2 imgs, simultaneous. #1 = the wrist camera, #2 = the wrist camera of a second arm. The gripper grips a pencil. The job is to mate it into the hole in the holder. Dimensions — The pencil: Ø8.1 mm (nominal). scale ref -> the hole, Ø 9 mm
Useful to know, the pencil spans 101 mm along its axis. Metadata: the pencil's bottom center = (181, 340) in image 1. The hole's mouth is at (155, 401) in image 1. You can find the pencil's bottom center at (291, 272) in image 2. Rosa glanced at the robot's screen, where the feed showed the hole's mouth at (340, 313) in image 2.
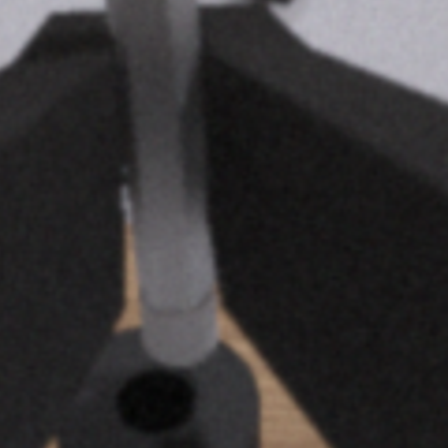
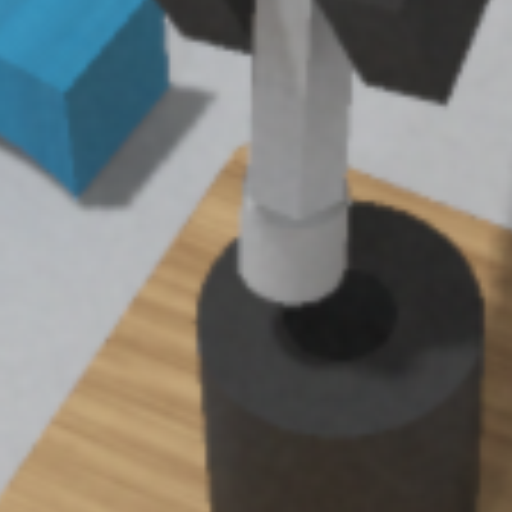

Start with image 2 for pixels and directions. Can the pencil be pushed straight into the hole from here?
No. Swing the pencil's back end 3° left and 5° closer to the camera, pivoting on its bottom. Shift the pencil 3.7 mm right and 1.0 mm farther from the camera. Then slide it straight in.
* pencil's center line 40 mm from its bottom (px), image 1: (157, 72)
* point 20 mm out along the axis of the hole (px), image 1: (146, 269)
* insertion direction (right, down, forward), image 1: [0.05, 0.83, 0.56]
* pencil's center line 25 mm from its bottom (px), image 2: (303, 35)
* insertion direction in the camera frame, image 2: [0.00, 0.72, 0.70]
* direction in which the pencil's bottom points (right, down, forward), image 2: [-0.06, 0.78, 0.62]
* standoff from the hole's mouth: 6.9 mm
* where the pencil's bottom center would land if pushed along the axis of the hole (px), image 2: (293, 325)
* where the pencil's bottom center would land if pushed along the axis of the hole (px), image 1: (183, 383)
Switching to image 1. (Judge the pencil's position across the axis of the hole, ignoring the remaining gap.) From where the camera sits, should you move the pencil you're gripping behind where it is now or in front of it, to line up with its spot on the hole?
In front
